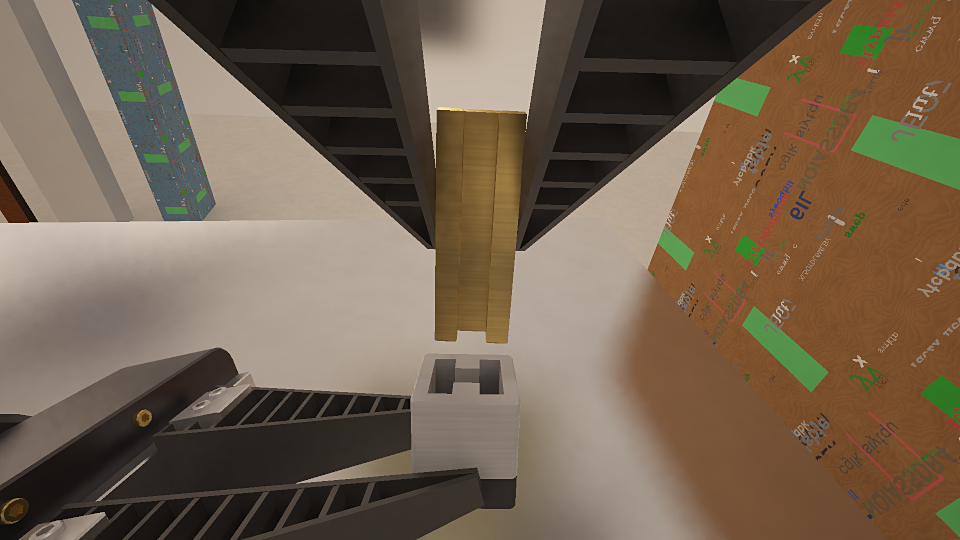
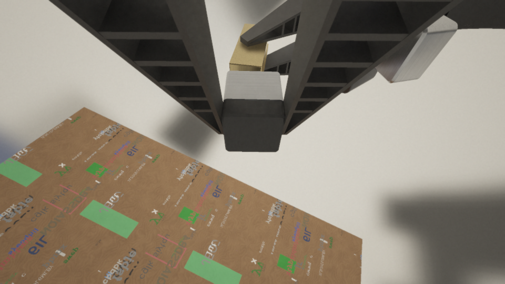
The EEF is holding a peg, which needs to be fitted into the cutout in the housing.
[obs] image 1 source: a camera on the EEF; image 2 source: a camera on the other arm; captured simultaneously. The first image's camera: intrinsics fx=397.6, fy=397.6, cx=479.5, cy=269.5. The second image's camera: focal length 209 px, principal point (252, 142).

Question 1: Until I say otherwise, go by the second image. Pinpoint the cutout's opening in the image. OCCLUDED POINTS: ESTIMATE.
(252, 92)
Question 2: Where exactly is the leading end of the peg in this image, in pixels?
(245, 79)
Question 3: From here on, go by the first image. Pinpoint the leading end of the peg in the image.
(471, 325)
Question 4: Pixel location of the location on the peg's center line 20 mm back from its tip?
(475, 248)
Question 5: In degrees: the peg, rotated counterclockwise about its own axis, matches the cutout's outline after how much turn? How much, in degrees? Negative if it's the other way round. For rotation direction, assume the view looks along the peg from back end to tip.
0
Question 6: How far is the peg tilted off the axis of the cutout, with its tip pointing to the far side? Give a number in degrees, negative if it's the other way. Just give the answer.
8
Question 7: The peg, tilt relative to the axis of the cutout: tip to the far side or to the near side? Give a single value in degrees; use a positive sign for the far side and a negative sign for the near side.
8
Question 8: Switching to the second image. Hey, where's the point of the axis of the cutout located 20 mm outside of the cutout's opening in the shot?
(252, 68)
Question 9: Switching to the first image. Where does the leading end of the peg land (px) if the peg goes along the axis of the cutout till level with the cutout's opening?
(471, 367)
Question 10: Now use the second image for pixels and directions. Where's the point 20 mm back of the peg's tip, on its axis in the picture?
(250, 59)
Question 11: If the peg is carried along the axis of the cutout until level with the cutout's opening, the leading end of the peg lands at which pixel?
(244, 93)
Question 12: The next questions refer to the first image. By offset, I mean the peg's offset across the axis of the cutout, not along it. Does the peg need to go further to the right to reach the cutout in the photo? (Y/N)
N
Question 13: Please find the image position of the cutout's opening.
(466, 375)
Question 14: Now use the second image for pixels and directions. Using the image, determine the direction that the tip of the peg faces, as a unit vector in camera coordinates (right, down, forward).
[-0.14, 0.77, -0.63]
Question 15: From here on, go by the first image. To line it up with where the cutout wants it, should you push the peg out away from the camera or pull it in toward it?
Pull in
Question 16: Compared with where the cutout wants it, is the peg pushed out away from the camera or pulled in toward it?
Pushed out
